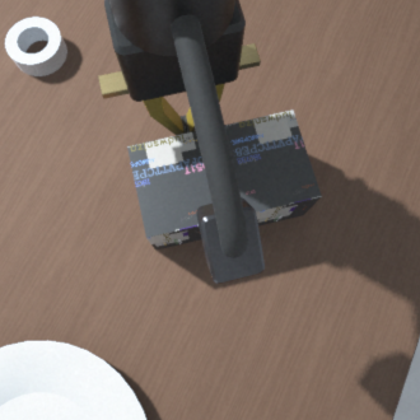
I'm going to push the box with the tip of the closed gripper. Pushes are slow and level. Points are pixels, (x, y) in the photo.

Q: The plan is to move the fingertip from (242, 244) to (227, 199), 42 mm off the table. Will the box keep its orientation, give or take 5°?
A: Yes.
